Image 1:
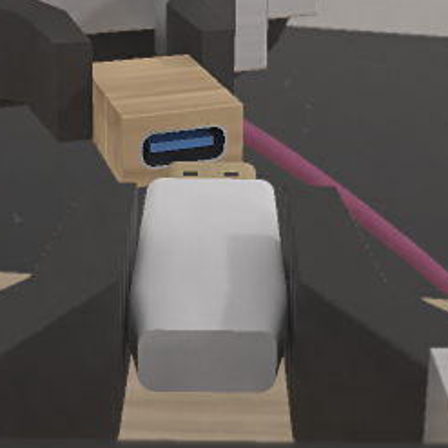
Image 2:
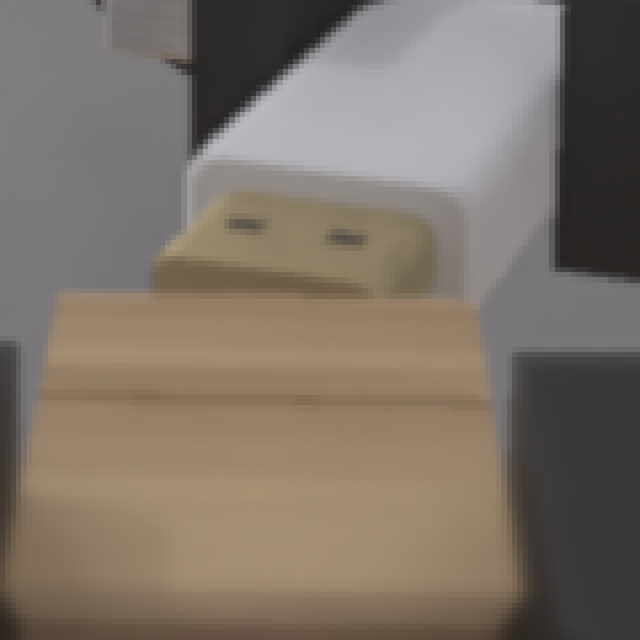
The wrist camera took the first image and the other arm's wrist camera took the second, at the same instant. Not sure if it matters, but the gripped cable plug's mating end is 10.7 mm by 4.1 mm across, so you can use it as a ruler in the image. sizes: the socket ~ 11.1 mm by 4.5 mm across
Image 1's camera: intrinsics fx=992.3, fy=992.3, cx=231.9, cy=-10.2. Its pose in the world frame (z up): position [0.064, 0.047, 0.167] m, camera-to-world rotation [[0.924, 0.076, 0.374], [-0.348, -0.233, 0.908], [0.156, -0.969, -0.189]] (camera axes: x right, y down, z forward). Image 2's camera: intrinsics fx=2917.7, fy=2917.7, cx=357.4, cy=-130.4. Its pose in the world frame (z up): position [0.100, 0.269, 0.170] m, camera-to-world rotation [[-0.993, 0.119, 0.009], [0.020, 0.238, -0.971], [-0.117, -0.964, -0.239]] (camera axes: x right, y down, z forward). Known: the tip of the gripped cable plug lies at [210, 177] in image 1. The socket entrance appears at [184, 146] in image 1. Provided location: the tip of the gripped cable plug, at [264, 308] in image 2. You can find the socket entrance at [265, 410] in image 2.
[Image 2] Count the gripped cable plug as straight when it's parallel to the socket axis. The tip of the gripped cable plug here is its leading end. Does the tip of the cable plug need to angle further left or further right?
Further right
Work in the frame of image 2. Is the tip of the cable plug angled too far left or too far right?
Too far left
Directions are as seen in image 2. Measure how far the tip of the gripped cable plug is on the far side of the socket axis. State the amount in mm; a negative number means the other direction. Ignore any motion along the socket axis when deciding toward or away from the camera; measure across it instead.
0
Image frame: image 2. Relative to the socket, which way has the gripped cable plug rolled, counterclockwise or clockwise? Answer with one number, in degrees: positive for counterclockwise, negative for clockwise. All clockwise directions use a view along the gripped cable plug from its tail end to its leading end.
0
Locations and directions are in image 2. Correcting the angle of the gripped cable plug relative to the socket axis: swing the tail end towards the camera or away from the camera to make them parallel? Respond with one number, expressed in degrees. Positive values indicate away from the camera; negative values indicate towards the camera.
1
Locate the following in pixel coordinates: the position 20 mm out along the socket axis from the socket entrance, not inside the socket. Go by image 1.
[239, 212]
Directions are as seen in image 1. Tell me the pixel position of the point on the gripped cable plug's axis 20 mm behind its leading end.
[209, 257]
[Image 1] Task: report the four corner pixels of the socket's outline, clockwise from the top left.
[142, 135], [224, 125], [224, 157], [142, 168]
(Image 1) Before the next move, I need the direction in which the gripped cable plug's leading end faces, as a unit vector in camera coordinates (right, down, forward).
[-0.01, -0.22, 0.98]
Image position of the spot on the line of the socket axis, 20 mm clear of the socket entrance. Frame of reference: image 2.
[269, 224]
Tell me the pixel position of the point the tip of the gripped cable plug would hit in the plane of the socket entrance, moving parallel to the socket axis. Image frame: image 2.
[262, 409]
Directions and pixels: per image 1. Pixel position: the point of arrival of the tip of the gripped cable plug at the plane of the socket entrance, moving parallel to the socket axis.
[184, 146]
